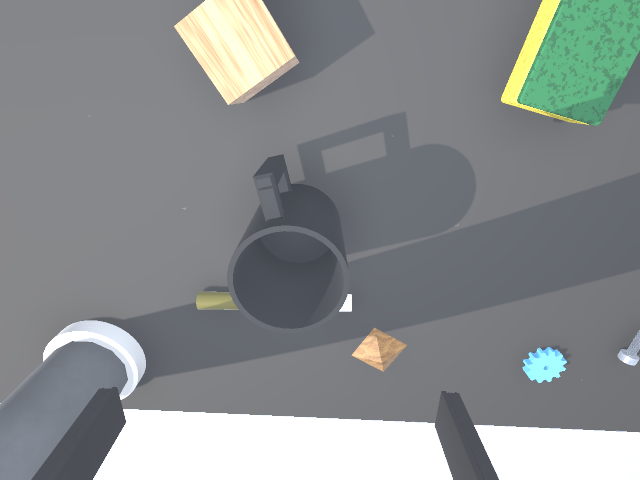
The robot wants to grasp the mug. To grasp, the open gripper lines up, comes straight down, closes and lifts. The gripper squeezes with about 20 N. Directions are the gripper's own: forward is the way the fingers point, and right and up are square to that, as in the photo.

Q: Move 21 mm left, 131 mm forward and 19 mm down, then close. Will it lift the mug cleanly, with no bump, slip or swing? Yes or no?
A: No

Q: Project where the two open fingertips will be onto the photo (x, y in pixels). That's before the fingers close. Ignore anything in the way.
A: (198, 263) and (340, 265)

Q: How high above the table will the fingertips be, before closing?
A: 80 mm
